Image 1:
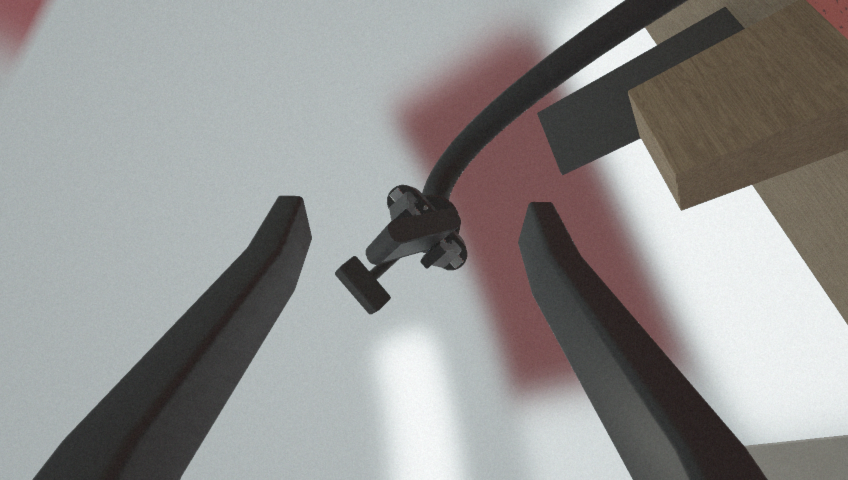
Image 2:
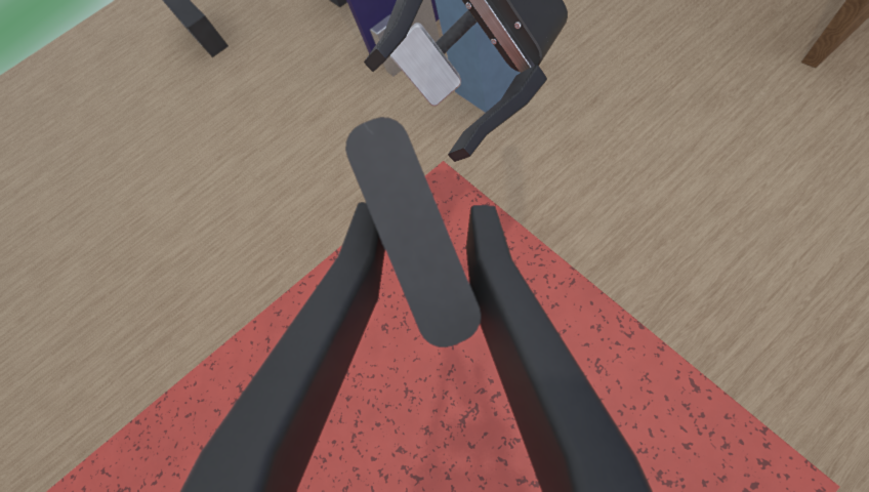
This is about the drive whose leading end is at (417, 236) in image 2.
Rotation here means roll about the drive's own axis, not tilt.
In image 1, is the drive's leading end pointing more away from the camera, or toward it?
toward

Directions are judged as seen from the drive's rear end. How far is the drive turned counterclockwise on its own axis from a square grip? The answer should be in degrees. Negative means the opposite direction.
24

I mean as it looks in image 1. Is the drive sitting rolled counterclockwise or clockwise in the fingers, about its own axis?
clockwise
